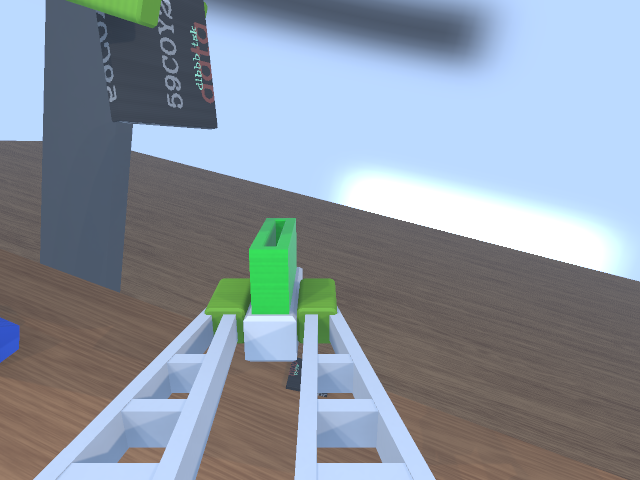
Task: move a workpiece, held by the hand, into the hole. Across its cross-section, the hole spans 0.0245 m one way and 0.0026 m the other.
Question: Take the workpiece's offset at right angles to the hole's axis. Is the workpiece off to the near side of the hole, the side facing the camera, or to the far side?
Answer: near
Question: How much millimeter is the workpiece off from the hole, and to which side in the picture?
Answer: 20.3 mm to the left
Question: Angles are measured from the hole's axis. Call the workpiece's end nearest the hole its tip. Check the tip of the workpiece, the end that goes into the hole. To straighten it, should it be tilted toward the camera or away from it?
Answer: Away from it
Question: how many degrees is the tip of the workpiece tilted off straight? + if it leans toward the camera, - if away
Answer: +7°
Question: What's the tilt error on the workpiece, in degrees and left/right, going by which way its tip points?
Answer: 3° right
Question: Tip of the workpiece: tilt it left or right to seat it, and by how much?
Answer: Left by 3°
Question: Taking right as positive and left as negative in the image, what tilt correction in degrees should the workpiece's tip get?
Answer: -3°
